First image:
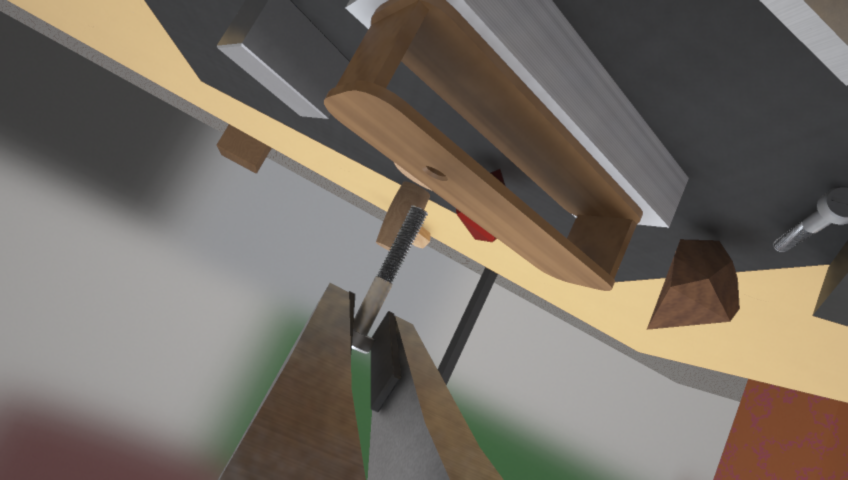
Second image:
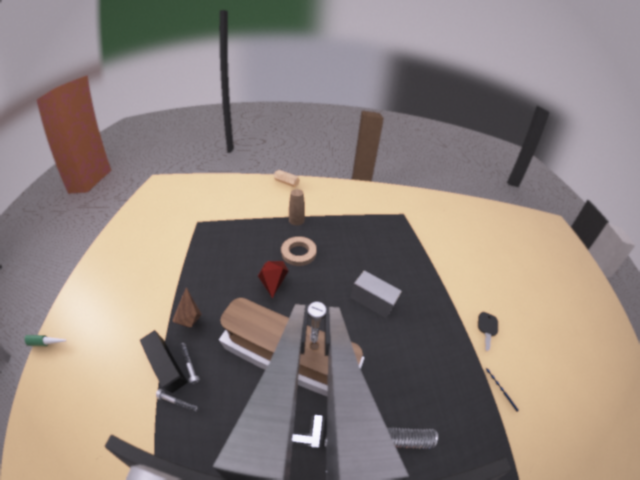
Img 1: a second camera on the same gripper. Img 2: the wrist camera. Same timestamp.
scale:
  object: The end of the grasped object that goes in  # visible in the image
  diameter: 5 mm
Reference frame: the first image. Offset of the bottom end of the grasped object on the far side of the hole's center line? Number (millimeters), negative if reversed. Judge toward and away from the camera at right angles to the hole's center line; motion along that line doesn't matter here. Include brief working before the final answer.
The first image: leading end at (420, 209), hole at (434, 173)
The second image: leading end at (314, 339), hole at (314, 345)
Let g be the gap along the axis, d the offset away from the first image's camera, and s the offset to the right in the first image
s ≈ 0.9 mm
In the first image it looks 10.0 mm out along the axis: 0.95 g + 0.3 d = 10.0
In the second image it looks 4.3 mm out along the axis: 0.39 g + 0.89 d - 0.23 s = 4.3
Solving: g = 10.4 mm, d = 0.5 mm
So: 0.5
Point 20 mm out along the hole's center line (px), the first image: (400, 240)
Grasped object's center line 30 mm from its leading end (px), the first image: (366, 314)
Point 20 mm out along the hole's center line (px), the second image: (316, 333)
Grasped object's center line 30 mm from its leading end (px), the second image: (316, 316)
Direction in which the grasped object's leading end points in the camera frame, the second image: [-0.07, 0.73, 0.68]
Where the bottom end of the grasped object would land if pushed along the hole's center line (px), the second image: (313, 345)
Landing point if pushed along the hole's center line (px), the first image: (437, 175)
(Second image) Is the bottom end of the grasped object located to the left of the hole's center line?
Yes
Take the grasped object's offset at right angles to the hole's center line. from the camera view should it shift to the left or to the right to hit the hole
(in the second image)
to the right
